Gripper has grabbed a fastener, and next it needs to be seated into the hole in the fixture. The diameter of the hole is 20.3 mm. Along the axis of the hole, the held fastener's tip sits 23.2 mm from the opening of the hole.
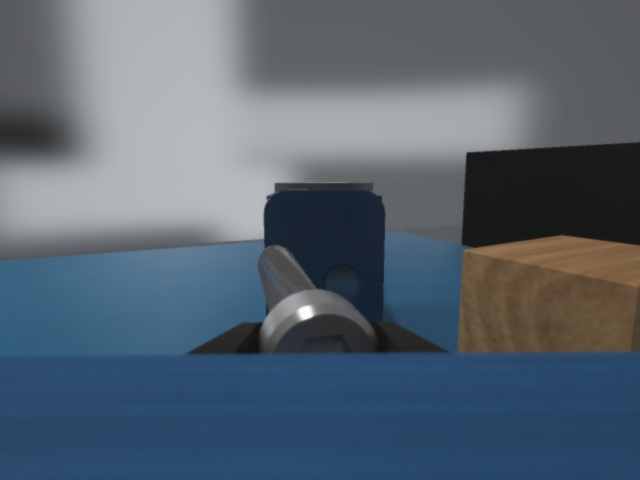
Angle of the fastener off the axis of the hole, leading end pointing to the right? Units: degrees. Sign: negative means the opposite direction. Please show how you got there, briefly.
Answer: Leading end at [275, 262]
50 mm back along its center line: [287, 287]
If it were straight, that would be at [262, 289]
The difference has a component of 24.9 px to the right
At about 2.39 px/mm, that's 24.9 / 2.39 = 10.4 mm
Its tail end leans asin(10.4 / 50) = 12° that way, so its leading end points to the left
Answer: -12
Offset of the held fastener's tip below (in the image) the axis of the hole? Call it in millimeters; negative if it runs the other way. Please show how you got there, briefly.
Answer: Leading end at [275, 262], hole at [342, 283]
Gap along the axis ≈ 23.2 mm
Pushed straight in, it lands at [279, 254]
Its miss has a component of 29.4 px toward the top of the picture
Scale that way ≈ 1.63 px/mm
Offset = 29.4 / 1.63 = 18.0 mm
Answer: -18.0
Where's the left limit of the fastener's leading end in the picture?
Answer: [258, 263]
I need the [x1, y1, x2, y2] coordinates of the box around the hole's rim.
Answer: [325, 267, 359, 299]
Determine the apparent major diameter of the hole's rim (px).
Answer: 34
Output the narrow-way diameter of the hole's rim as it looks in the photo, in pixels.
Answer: 32
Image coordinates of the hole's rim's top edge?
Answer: [342, 267]
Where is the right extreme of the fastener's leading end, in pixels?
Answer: [291, 262]
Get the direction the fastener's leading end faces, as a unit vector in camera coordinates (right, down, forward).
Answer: [-0.21, -0.16, 0.97]
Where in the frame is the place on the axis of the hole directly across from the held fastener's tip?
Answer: [344, 295]
